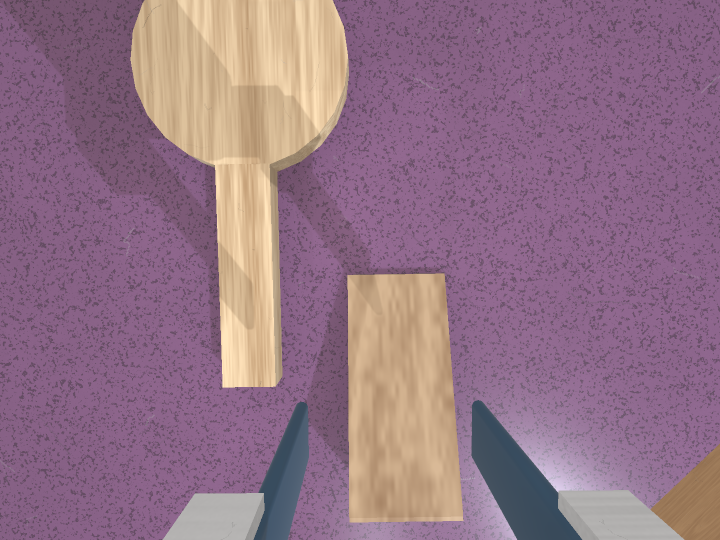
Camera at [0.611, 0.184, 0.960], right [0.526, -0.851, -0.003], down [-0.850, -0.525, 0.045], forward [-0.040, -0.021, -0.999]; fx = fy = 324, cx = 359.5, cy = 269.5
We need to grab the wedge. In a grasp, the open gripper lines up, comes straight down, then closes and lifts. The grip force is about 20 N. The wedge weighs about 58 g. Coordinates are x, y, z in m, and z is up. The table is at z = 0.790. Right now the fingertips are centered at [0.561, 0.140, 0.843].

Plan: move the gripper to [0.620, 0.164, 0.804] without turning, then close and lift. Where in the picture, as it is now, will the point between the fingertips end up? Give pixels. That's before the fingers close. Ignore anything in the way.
[404, 260]

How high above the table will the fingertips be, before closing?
0.014 m

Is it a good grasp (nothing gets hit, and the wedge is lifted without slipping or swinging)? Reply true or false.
false
